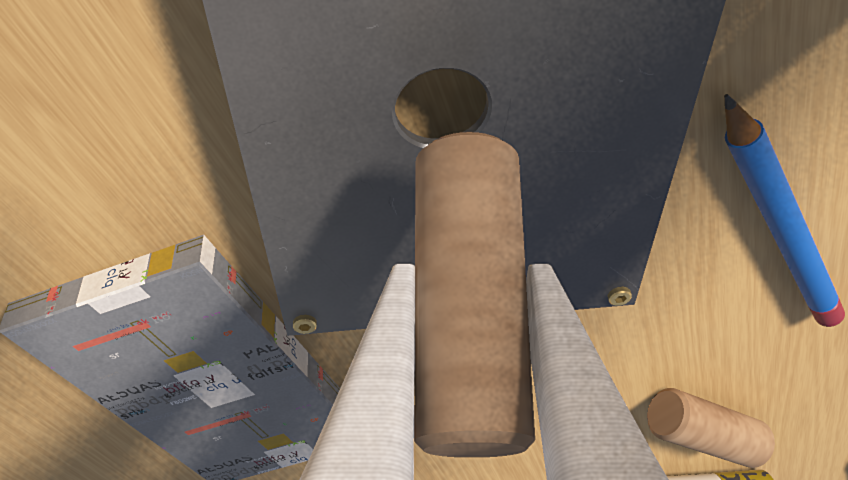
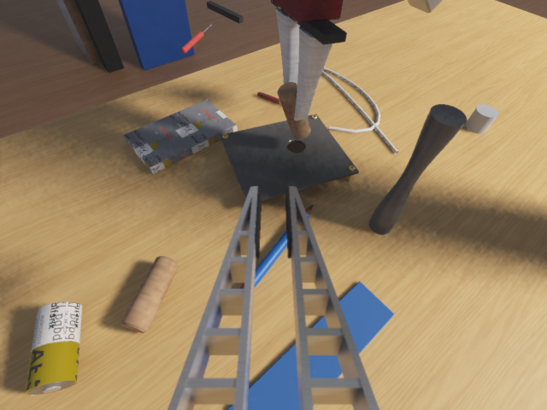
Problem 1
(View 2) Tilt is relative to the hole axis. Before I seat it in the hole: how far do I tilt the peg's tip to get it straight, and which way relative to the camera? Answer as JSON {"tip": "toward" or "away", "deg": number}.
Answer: {"tip": "toward", "deg": 5}
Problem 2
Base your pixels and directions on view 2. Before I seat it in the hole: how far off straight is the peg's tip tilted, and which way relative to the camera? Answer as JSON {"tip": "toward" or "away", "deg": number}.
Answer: {"tip": "away", "deg": 5}
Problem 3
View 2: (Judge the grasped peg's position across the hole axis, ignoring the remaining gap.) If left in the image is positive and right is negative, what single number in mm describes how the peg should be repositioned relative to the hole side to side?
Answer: +4.0 mm
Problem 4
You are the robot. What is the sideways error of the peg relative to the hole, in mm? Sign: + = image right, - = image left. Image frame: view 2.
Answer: +4.0 mm
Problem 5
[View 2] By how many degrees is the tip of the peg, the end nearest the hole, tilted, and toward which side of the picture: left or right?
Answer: 20° to the right
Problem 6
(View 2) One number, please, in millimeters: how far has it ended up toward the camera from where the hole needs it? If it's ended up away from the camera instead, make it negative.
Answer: +0.7 mm
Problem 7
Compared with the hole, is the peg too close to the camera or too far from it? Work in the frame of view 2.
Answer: Too close
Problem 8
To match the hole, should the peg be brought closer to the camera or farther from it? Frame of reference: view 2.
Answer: Farther
